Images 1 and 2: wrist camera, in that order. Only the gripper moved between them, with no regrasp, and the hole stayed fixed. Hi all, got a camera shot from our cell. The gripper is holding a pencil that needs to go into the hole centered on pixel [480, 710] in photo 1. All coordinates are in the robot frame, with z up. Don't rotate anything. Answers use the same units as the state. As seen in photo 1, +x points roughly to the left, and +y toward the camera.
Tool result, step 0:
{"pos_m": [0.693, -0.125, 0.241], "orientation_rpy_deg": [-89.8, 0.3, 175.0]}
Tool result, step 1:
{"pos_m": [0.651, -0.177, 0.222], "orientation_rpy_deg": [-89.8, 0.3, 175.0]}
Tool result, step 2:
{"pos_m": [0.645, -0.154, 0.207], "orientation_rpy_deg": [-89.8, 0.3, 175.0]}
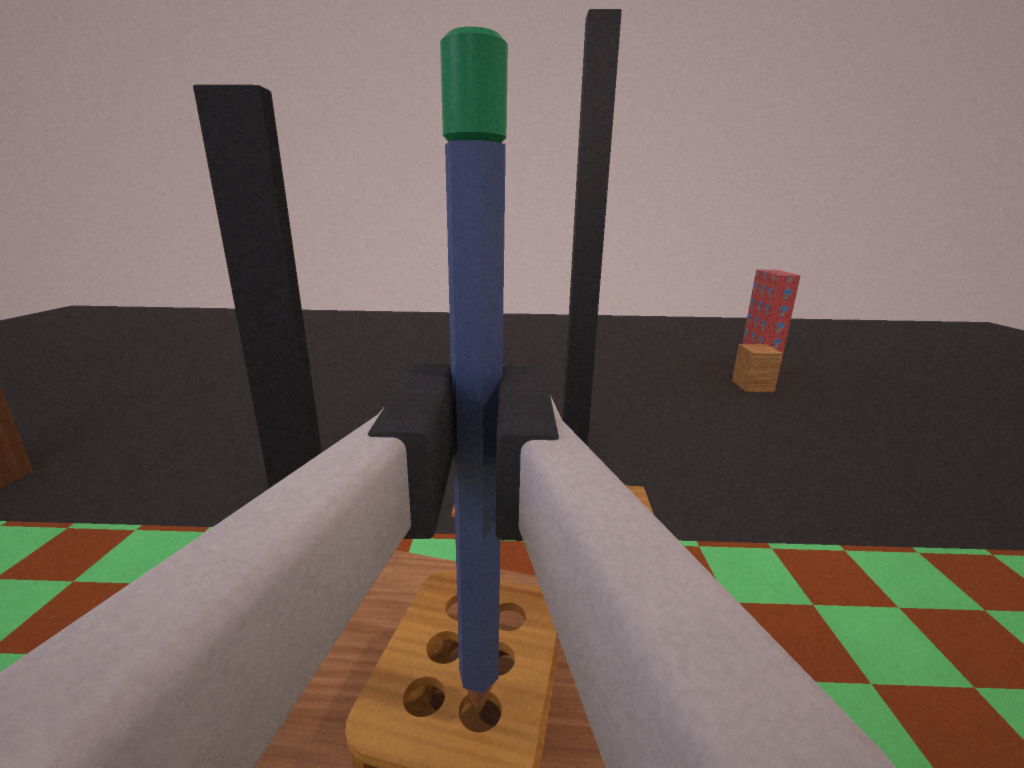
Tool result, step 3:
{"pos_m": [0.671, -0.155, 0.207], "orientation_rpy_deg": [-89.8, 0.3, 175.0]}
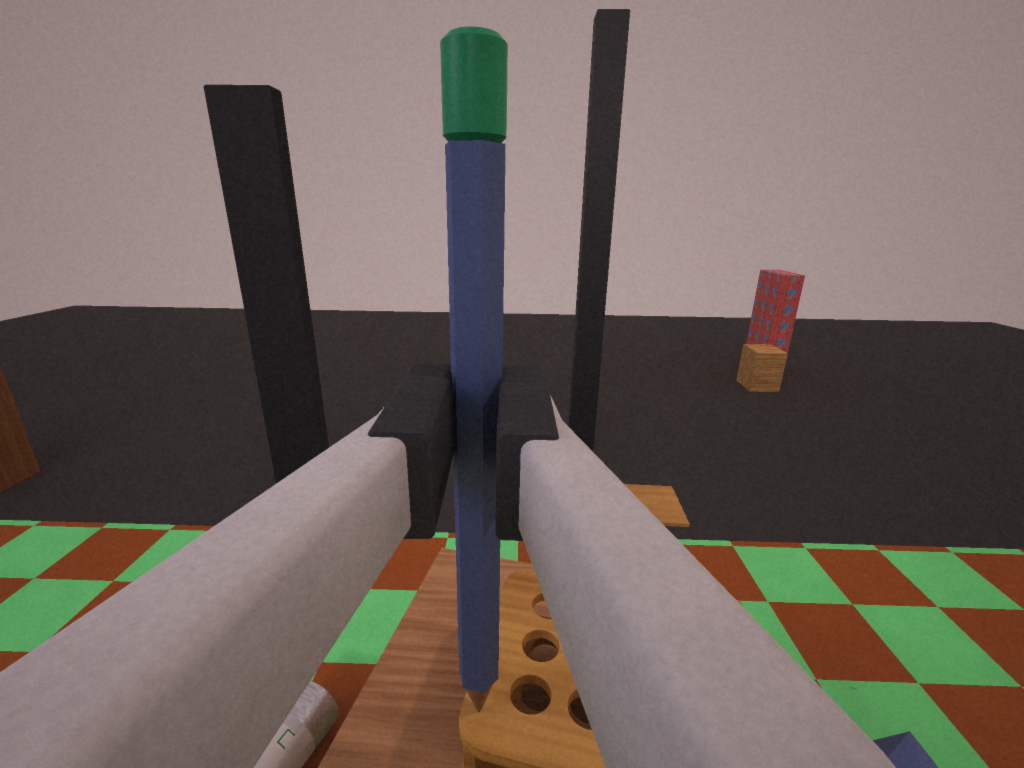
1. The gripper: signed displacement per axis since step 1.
[0.020, 0.022, -0.015]
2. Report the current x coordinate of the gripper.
0.671 m
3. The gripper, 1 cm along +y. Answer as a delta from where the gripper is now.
[0.000, 0.010, 0.000]
